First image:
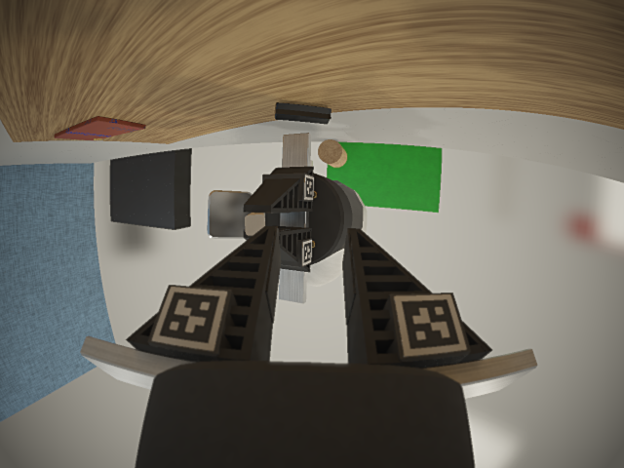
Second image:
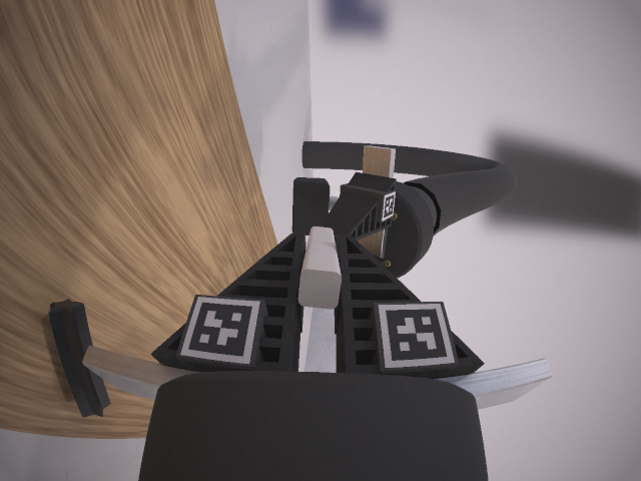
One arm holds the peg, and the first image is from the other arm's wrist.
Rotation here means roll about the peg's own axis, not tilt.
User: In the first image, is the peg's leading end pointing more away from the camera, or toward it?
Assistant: Toward
